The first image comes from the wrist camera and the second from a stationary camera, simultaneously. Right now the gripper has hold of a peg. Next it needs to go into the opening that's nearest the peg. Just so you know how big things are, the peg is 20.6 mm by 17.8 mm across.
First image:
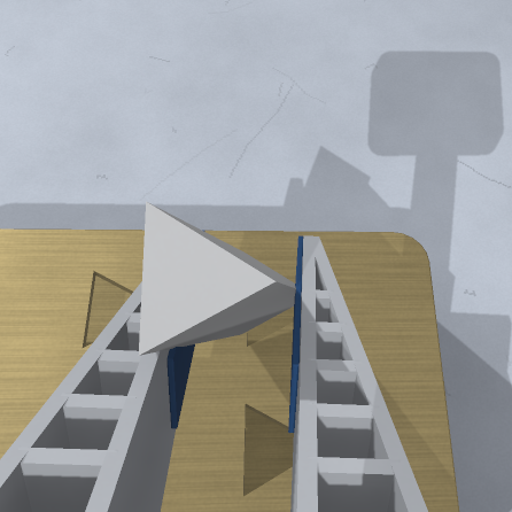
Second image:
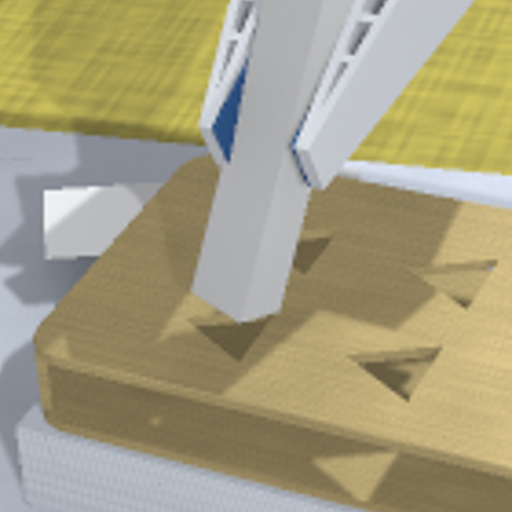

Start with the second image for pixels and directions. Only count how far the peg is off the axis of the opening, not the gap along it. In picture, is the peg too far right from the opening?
Yes

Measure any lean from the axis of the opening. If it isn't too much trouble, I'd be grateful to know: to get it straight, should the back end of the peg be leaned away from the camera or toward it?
Toward

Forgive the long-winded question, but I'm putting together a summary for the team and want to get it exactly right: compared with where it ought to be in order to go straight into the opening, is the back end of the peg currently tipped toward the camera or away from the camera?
Away

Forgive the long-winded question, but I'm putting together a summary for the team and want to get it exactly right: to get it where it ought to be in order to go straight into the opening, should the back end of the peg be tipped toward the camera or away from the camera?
Toward

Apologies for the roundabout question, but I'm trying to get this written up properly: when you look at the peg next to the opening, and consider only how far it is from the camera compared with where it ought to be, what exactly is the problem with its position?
It's too close to the camera

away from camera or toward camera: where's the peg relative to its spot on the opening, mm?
toward camera, 1.2 mm

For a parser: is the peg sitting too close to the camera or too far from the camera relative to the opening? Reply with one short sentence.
It is too close to the camera.

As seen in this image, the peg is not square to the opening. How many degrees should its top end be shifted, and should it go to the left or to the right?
18 degrees, to the left

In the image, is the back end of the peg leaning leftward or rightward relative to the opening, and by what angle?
Rightward, 18°

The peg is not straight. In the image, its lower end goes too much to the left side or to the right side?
left
